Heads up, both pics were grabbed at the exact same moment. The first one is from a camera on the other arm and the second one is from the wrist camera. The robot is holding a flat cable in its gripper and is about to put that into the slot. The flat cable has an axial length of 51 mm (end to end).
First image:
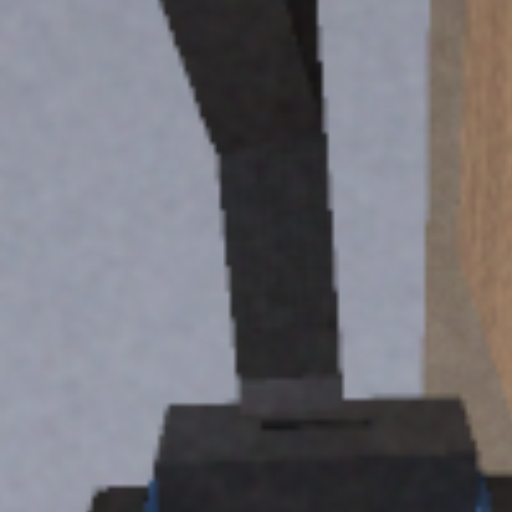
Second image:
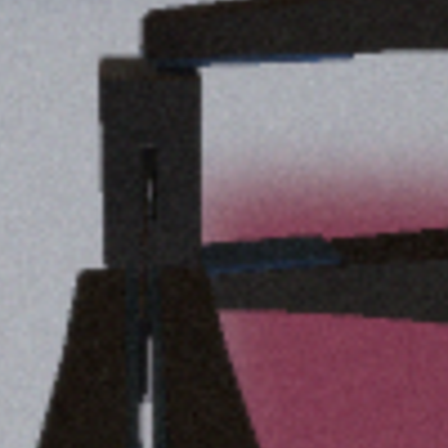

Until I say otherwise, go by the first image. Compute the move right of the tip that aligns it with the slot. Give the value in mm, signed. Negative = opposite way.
+2.8
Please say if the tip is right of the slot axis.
No
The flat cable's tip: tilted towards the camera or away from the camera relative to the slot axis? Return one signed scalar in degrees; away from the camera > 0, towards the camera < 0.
-2
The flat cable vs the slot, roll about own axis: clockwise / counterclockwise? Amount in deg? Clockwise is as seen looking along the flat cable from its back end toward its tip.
1° counterclockwise
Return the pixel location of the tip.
[292, 410]
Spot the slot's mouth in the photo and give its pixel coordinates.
[317, 423]
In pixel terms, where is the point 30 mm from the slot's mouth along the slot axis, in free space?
[307, 162]
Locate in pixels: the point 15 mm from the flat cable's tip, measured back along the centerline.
[282, 282]
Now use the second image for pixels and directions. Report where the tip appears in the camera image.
[148, 203]
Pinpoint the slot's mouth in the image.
[148, 182]
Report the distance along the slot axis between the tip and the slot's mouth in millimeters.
1.7 mm
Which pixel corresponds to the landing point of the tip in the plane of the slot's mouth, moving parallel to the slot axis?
[147, 199]
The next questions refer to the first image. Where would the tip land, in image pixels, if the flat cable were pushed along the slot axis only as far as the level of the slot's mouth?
[292, 423]
